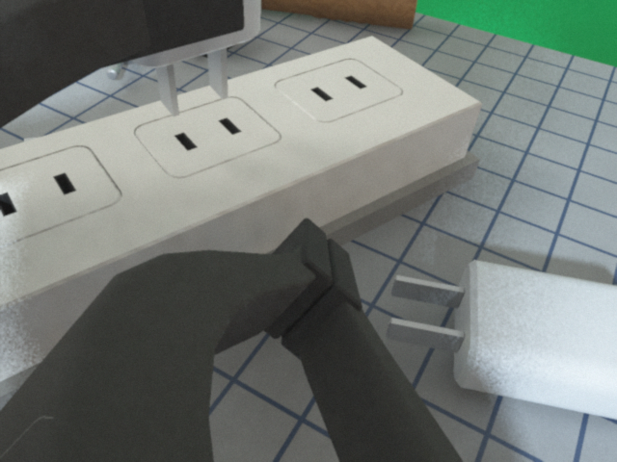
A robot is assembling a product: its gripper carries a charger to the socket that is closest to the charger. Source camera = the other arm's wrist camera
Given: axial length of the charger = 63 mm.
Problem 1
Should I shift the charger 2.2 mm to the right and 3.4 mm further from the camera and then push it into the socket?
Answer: No. Swing the charger's tail end 6° further from the camera, pivoting on its tip. Then make that move, and guide it straight in.
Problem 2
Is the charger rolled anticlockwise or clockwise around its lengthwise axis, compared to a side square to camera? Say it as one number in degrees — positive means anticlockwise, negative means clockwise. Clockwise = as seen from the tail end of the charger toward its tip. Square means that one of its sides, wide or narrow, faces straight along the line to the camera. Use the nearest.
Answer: +25
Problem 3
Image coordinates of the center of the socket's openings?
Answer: (208, 133)
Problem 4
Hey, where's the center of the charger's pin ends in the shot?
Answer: (195, 101)
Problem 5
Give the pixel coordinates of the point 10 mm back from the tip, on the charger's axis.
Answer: (191, 64)
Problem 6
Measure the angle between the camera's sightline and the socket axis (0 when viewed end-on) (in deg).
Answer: 55
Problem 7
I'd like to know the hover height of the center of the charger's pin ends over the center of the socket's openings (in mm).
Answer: 11.8
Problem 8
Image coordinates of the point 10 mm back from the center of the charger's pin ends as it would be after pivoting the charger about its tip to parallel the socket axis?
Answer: (190, 61)
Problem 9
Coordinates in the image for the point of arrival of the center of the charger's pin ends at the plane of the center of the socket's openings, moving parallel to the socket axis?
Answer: (200, 142)
